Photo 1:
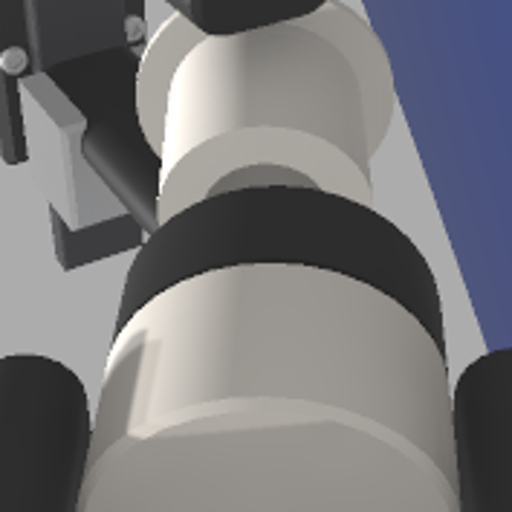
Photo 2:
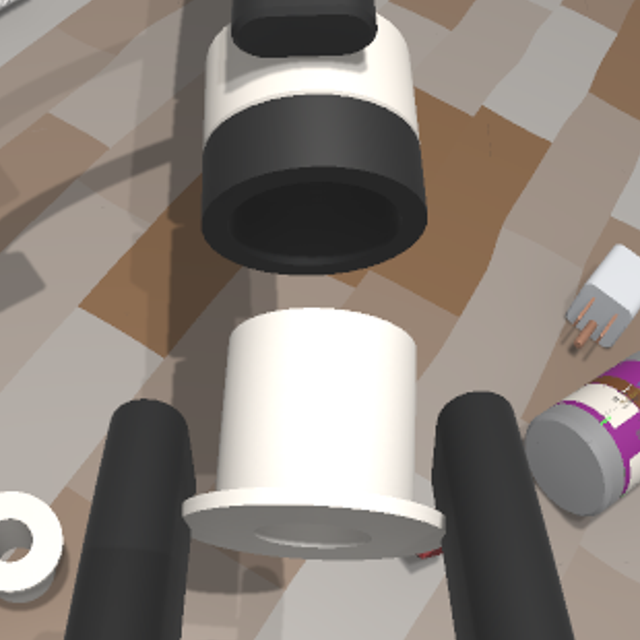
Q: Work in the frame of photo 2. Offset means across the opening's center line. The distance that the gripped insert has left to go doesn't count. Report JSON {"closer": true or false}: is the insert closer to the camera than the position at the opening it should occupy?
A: {"closer": true}
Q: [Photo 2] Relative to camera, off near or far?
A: Near
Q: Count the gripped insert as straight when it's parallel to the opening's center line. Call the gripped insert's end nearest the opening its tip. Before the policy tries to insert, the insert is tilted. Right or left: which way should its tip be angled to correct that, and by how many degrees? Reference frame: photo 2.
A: Left, 5 degrees
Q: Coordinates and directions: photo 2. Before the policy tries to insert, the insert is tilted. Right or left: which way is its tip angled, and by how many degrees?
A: Right, 5 degrees
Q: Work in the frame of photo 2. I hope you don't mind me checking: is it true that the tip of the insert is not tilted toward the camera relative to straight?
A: Yes
